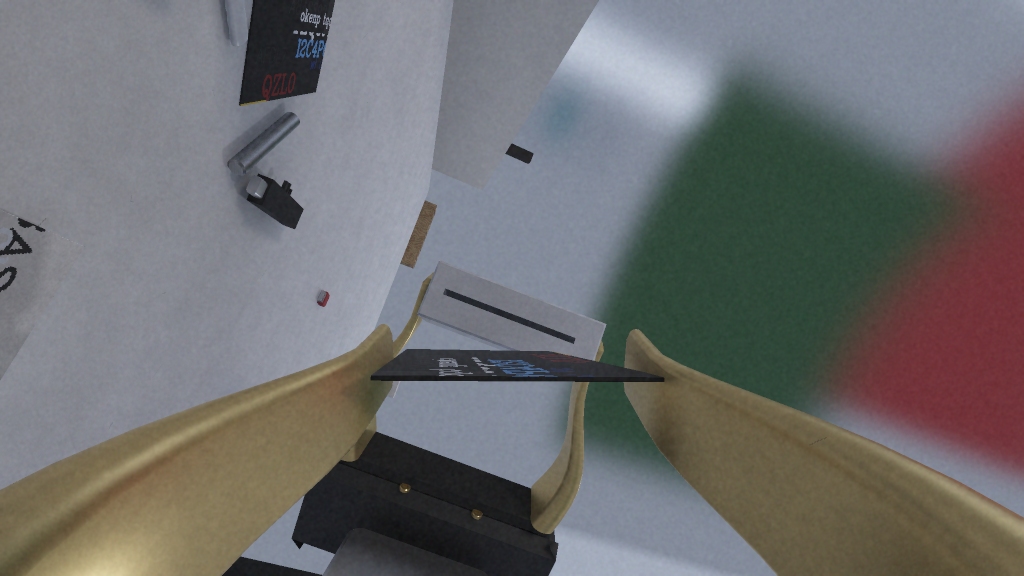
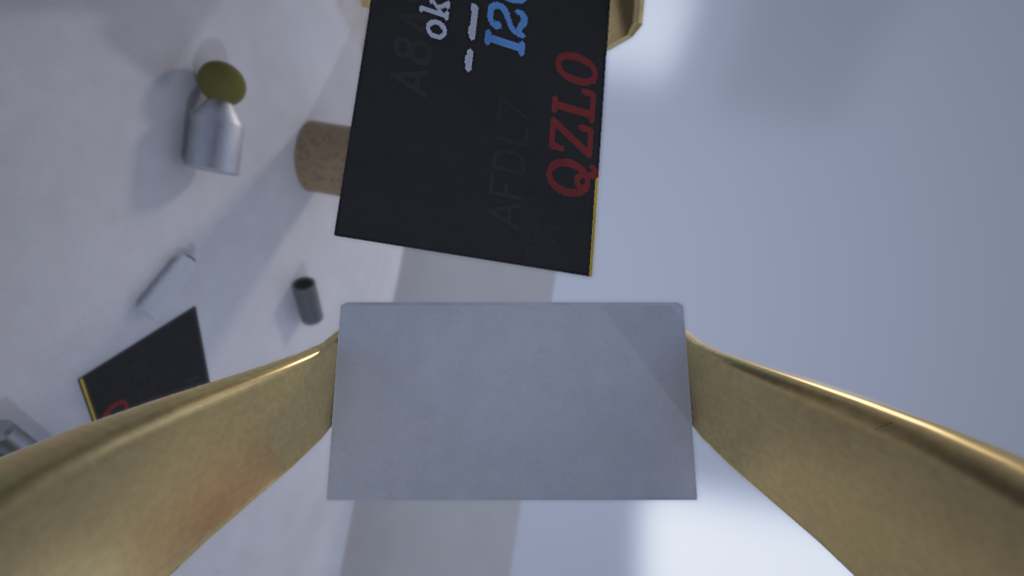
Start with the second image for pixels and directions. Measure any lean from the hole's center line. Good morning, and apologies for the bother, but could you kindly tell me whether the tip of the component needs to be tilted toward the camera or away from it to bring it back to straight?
Toward
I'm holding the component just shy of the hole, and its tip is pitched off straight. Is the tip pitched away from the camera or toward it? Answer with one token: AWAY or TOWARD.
AWAY
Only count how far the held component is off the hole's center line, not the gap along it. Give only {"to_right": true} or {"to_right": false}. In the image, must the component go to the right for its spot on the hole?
{"to_right": true}
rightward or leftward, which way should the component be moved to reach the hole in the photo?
rightward
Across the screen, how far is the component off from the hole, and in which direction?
6.6 mm to the left
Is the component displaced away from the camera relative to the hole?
No
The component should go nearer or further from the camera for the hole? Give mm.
Further, 16.6 mm.
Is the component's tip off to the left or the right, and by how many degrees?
The left, 5°
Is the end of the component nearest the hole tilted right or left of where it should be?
left
